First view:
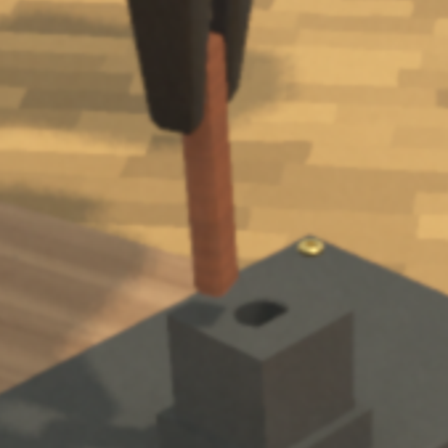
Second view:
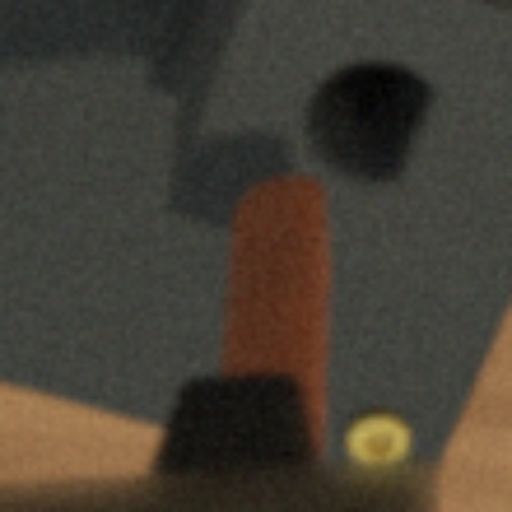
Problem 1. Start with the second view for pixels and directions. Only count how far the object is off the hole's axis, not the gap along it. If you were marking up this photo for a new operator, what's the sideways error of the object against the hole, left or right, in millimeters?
Left, 5 mm
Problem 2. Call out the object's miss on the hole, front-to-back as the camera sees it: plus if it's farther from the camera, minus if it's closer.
+4 mm
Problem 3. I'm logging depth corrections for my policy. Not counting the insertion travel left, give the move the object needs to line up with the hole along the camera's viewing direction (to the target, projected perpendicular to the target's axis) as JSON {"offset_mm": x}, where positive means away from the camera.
{"offset_mm": -4}
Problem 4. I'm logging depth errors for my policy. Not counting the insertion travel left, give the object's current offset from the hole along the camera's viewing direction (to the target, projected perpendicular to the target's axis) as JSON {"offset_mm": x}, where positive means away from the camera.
{"offset_mm": 4}
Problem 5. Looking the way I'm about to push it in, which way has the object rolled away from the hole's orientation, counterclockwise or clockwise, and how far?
Counterclockwise, 22°.
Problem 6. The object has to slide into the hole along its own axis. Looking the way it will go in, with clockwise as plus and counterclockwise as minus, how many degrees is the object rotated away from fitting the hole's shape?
-22°
